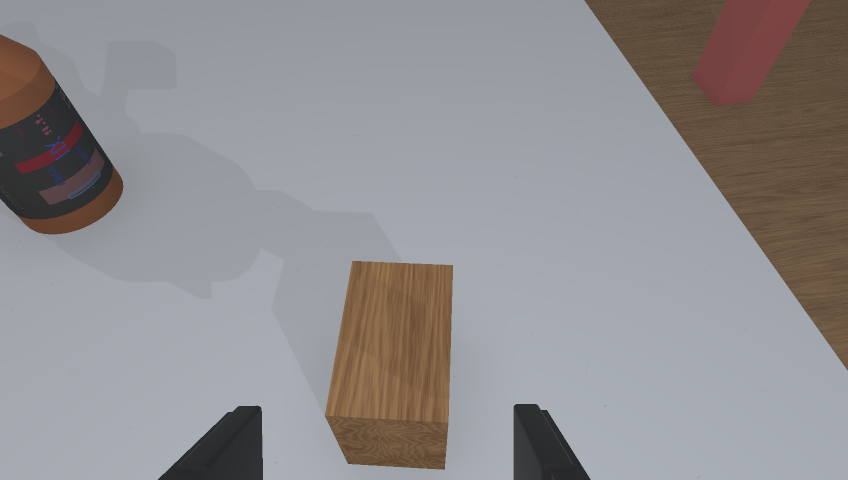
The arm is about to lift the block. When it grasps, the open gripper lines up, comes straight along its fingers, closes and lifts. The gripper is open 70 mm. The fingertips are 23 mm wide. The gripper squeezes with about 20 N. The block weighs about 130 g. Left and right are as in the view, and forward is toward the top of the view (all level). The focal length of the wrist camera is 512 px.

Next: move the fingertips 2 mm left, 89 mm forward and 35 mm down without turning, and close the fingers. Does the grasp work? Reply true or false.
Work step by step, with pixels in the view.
Open fingertips: (317, 263) and (476, 261)
Their height above the table: 70 mm
Way in: clear.
The fingers overlap it by 5 mm from their tips.
Width at the pads: 44 mm
Once gripped, the pads press on it head-on.
Weight: about 130 g
Center of mass: (399, 367)
The pads can hold that.
Answer: true
